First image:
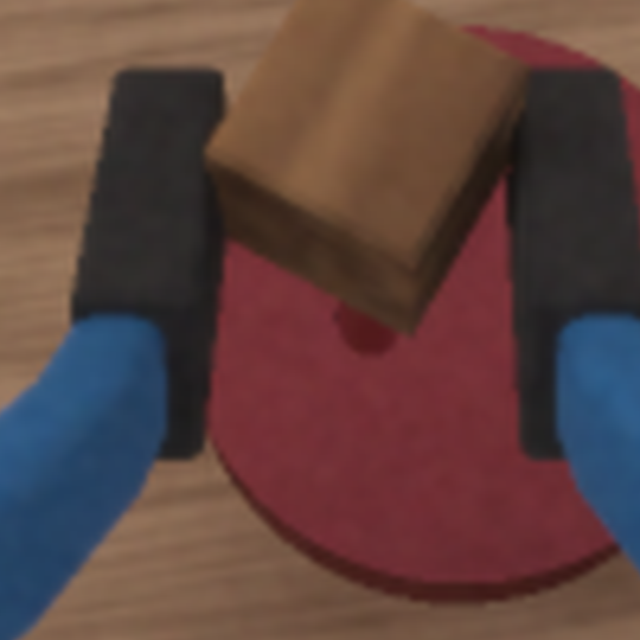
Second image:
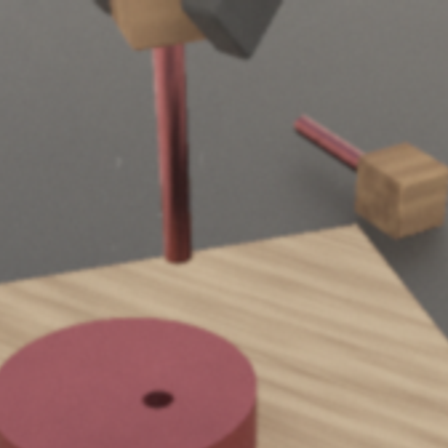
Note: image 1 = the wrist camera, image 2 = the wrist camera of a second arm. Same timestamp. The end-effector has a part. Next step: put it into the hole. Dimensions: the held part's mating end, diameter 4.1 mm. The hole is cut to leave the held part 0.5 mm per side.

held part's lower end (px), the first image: [370, 325]
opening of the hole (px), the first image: [370, 315]
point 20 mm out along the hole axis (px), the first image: [367, 248]
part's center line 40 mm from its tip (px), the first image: [368, 149]
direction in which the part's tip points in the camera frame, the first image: [-0.01, 0.32, 0.95]
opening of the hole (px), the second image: [158, 399]
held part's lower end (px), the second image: [178, 257]
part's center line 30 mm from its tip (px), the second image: [168, 38]
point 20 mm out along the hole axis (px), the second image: [152, 280]
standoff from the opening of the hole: 21.2 mm
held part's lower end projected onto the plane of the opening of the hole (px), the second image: [183, 384]
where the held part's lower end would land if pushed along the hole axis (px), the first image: [373, 389]

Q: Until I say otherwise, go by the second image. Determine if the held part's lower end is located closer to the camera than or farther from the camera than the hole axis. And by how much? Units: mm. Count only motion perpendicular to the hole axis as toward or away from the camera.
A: farther, 3.8 mm

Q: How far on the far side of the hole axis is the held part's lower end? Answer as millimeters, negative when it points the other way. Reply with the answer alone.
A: 3.8

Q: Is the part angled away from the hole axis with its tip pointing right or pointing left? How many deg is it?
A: right, 1°

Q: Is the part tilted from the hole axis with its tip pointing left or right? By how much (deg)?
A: right, 1°

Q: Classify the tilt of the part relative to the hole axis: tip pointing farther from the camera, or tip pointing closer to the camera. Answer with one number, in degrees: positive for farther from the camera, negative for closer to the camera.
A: 0
